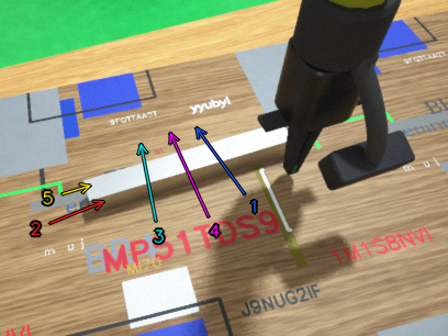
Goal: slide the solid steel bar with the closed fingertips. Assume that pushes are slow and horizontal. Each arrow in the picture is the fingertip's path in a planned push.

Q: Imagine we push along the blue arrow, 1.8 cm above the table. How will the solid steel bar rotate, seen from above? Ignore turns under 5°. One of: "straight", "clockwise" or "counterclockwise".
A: counterclockwise
